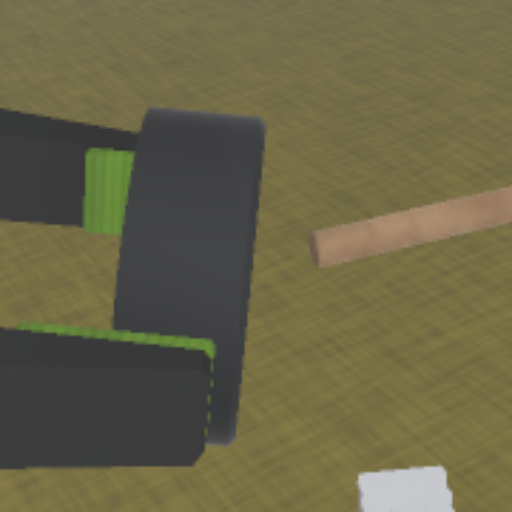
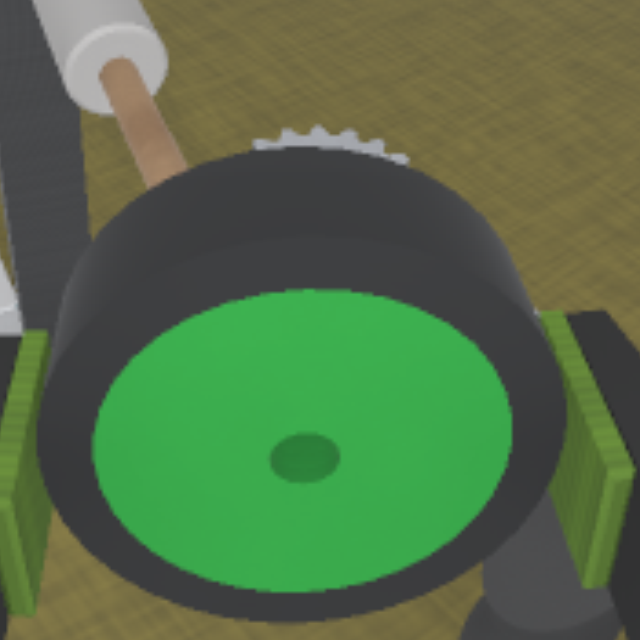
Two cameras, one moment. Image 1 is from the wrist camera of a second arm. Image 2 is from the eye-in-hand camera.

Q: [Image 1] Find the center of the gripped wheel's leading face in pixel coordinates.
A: (250, 279)
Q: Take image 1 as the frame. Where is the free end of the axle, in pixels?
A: (313, 250)
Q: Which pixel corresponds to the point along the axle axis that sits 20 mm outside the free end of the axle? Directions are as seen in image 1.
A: (150, 288)
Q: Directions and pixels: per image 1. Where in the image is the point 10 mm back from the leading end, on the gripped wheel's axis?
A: (164, 271)
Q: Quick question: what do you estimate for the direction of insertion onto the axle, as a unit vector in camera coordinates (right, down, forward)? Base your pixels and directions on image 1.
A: [0.95, -0.20, 0.22]
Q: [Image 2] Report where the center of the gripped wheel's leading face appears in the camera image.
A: (293, 348)
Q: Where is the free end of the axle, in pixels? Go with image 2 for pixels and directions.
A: (222, 287)
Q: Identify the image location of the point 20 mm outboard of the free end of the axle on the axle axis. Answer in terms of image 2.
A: (312, 461)
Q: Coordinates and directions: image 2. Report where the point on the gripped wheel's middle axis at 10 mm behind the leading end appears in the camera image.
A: (301, 428)
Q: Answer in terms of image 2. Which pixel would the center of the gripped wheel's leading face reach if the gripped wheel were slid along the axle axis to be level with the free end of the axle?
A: (255, 279)
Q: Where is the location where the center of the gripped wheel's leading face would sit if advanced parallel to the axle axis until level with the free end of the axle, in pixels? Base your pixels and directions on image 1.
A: (322, 262)
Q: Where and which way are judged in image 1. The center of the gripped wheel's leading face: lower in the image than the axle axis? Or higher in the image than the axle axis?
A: Lower
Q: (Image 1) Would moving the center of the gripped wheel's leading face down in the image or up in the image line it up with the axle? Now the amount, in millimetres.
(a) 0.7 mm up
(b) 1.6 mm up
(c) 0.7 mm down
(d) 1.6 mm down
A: b
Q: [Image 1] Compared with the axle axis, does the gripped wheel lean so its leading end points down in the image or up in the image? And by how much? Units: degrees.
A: 19 degrees down
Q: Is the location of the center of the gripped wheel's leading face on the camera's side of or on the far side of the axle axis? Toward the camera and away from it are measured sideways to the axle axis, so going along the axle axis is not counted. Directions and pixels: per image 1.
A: Camera's side
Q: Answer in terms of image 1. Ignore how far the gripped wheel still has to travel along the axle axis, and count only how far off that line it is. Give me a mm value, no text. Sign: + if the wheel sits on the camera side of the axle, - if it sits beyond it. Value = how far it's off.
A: 2.5
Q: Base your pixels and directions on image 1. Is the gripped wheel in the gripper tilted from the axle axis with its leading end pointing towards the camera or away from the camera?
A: Towards
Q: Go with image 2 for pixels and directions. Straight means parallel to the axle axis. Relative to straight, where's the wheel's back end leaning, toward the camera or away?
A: It's leaning toward the camera.
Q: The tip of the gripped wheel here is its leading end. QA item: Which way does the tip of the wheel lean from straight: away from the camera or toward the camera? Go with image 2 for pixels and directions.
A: The tip leans 16° away from the camera.
